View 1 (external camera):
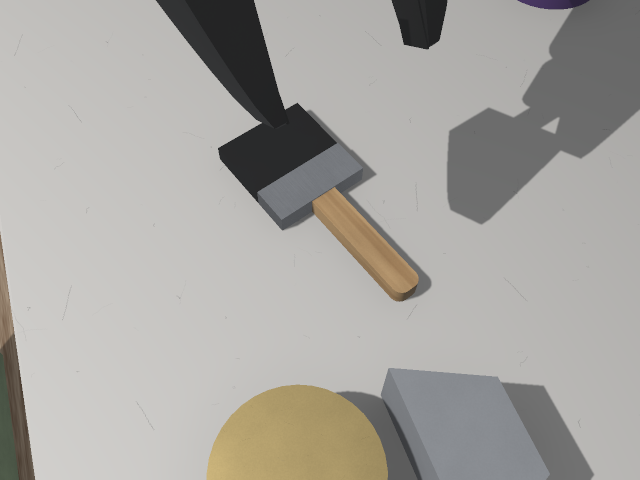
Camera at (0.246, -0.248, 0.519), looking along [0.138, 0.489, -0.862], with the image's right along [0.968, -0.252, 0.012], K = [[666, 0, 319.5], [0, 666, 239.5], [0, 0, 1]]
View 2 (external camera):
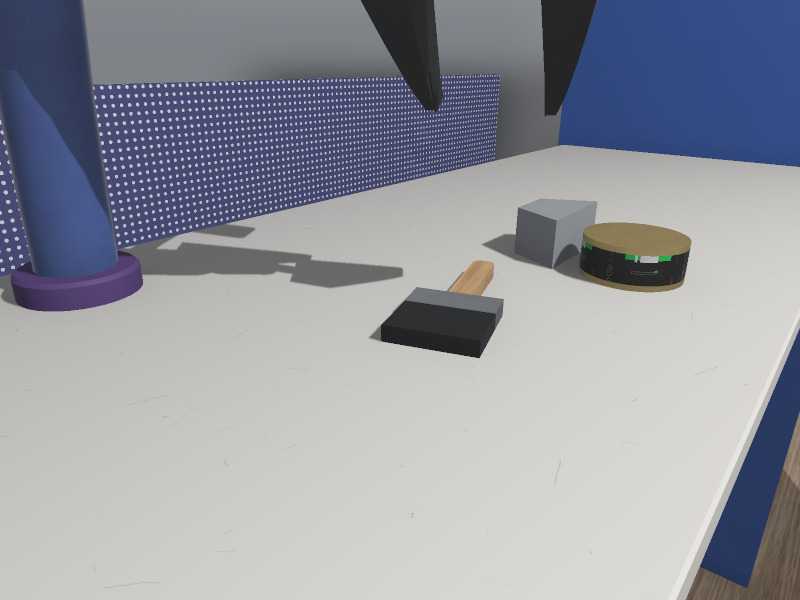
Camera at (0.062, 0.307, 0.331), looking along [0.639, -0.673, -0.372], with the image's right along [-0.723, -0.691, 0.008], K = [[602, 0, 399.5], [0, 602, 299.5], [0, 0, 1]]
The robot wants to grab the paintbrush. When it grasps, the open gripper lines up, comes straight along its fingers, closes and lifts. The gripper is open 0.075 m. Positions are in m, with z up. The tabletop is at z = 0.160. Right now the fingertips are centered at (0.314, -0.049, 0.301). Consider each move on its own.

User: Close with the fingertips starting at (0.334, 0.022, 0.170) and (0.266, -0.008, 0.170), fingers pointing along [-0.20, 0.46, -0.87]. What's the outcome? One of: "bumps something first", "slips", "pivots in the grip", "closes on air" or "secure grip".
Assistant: secure grip

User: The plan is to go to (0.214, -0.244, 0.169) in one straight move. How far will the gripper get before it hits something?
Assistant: About 0.198 m

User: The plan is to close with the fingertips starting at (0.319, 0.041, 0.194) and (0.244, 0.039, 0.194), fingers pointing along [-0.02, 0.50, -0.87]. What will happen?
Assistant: The fingers miss it, and close on air.
